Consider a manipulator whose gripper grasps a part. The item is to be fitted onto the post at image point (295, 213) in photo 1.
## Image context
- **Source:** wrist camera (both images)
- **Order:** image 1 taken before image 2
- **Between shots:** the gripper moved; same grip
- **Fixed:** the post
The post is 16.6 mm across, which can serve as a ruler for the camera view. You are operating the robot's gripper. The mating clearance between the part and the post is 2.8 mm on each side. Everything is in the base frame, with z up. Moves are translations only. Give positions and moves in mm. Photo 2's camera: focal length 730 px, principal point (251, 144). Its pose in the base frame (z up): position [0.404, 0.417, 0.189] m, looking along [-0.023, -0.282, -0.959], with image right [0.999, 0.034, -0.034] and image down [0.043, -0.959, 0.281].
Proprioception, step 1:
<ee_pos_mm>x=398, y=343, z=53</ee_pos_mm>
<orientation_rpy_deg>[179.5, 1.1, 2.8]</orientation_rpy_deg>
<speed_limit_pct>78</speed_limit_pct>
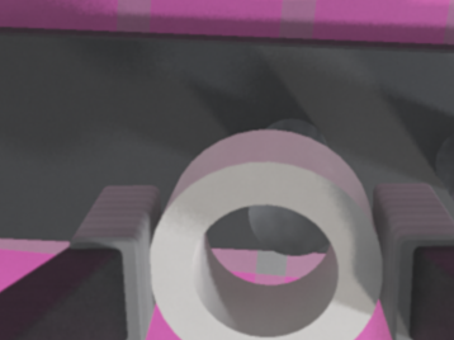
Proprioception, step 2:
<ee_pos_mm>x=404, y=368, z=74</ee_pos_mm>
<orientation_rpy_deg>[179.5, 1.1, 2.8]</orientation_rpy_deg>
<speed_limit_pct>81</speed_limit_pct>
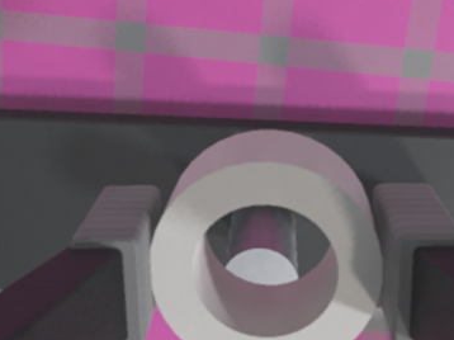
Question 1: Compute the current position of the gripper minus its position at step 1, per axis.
x=6, y=25, z=21

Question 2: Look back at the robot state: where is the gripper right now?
x=404, y=368, z=74

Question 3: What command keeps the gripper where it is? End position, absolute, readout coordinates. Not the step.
x=404, y=368, z=74
